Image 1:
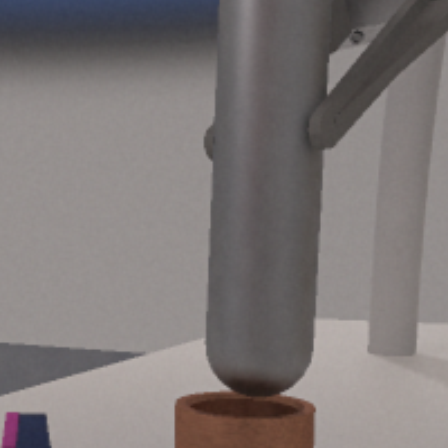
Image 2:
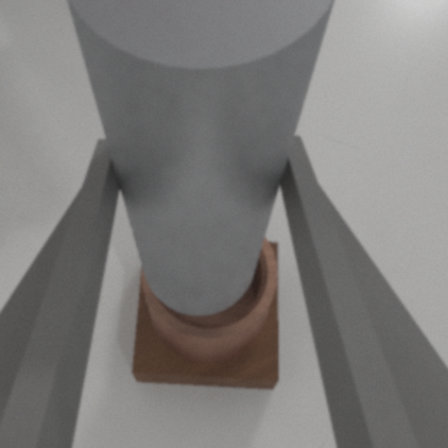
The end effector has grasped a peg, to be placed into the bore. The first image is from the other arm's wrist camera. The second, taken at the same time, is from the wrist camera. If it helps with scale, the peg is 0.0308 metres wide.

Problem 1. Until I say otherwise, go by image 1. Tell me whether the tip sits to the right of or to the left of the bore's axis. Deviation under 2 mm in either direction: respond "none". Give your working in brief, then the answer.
Tip at [256, 396], bore at [243, 404]
Gap along the axis ≈ 2.6 mm
Pushed straight in, it lands at [255, 404]
Its miss has a component of 12.2 px to the right
Scale that way ≈ 3.46 px/mm
Offset = 12.2 / 3.46 = 3.5 mm
So: right
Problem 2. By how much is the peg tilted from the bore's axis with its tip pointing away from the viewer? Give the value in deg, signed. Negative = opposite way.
-3
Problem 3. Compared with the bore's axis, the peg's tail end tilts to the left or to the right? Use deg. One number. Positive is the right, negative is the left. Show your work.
Tip at [256, 396]
50 mm back along its center line: [263, 227]
If it were straight, that would be at [260, 227]
The difference has a component of 4.0 px to the right
At about 3.57 px/mm, that's 4.0 / 3.57 = 1.1 mm
Its tail end leans asin(1.1 / 50) = 1° that way, so its tip points to the left
So: 1
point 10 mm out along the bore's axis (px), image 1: [244, 371]
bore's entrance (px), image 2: [209, 270]
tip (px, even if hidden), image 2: [198, 272]
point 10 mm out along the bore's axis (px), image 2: [209, 259]
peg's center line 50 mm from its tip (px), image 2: [199, 213]
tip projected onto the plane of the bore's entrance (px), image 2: [198, 275]
